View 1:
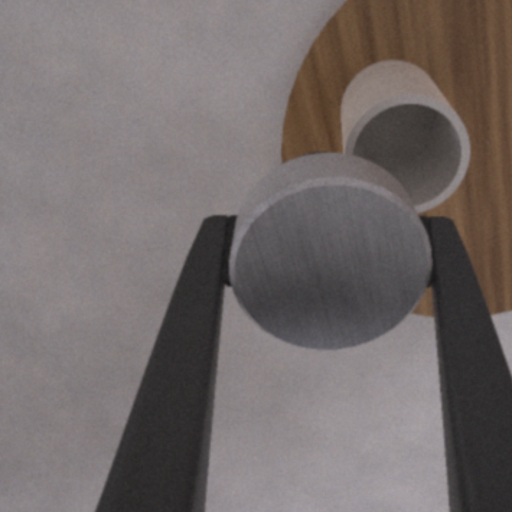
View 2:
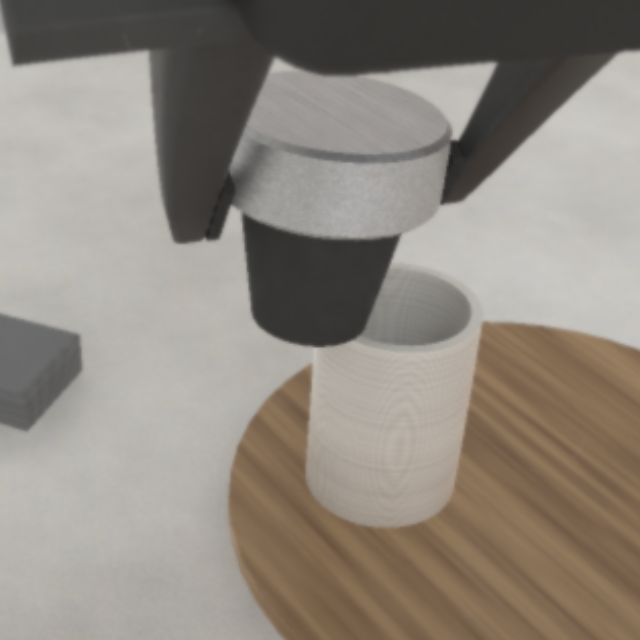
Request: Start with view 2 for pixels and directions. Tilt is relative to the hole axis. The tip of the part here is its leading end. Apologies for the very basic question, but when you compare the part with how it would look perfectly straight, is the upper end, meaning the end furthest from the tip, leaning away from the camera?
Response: Yes
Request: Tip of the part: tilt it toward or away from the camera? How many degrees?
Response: Away, 1.8°
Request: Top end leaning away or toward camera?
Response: away
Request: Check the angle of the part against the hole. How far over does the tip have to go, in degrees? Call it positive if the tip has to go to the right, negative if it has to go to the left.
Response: +3.7°
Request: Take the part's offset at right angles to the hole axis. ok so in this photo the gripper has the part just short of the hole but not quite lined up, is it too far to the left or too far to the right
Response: too far to the left
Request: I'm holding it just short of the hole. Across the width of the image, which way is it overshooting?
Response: To the left.
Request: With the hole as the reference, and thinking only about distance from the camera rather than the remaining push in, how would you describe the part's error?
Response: Closer to the camera than the target
